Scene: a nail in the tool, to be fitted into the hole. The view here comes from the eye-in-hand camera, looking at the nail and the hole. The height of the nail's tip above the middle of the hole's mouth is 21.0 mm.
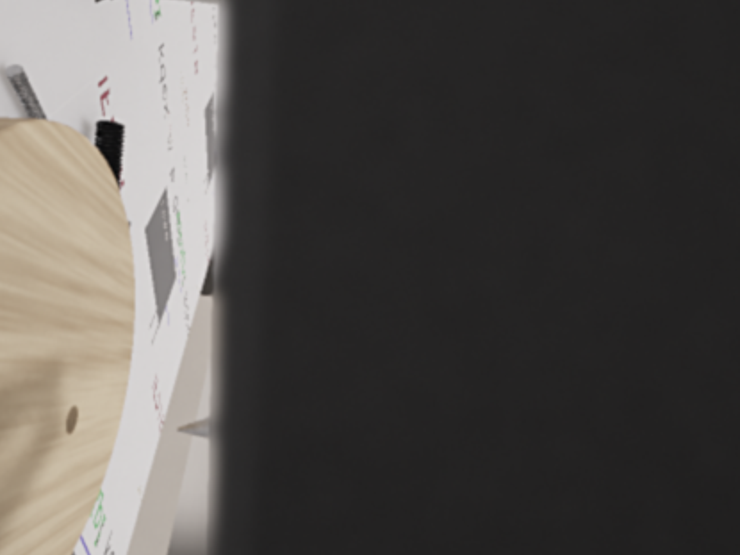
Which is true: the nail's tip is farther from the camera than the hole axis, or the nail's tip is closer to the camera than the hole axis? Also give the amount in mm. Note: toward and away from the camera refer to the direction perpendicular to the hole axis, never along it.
6.4 mm closer
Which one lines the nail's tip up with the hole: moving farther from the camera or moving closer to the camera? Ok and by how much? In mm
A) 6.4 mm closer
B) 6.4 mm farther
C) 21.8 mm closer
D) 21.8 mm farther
B
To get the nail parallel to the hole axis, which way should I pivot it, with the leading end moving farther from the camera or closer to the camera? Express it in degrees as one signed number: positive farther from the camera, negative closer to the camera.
3
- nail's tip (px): (177, 429)
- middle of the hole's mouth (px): (72, 419)
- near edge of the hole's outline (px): (66, 419)
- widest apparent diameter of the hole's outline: 30 px
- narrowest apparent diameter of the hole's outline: 11 px
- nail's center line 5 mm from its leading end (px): (206, 427)
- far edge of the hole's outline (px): (77, 420)
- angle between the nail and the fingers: 99°
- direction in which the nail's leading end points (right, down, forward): [-1.00, 0.03, -0.08]
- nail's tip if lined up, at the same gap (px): (184, 427)
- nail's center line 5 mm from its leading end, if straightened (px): (206, 431)
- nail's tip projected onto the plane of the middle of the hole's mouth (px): (56, 421)
